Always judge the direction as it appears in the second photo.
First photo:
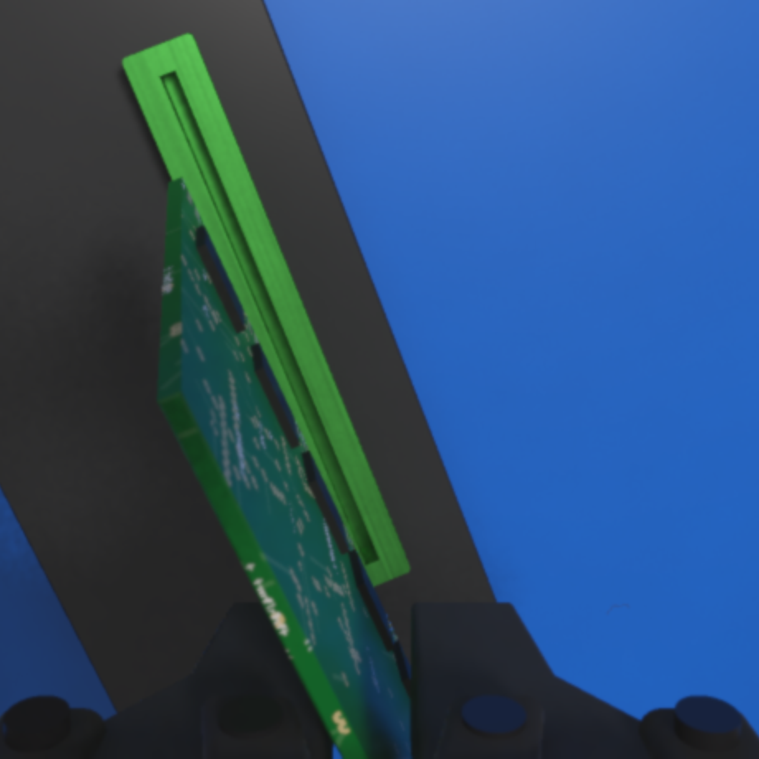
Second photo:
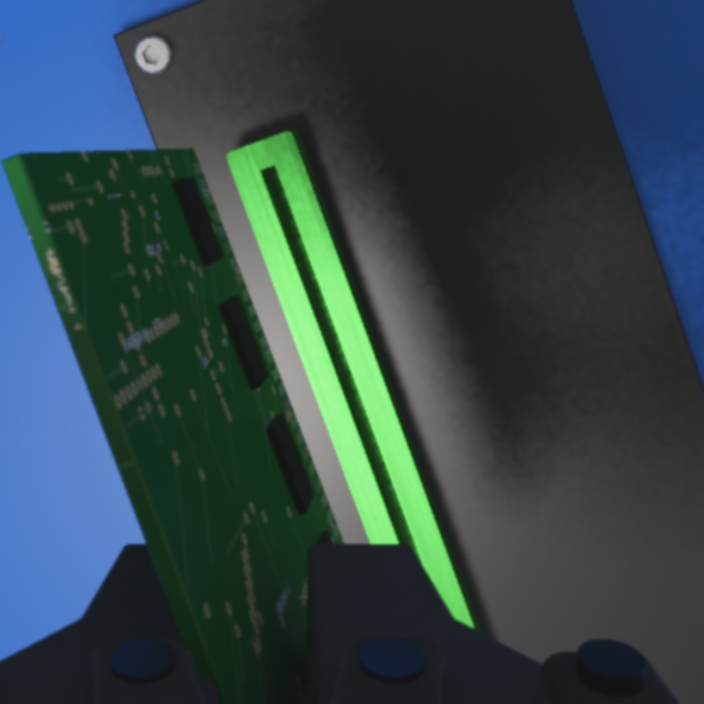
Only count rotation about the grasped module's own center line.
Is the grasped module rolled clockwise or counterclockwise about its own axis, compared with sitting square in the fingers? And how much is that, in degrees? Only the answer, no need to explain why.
Counterclockwise, 21°

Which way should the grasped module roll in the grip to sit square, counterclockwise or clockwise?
Clockwise
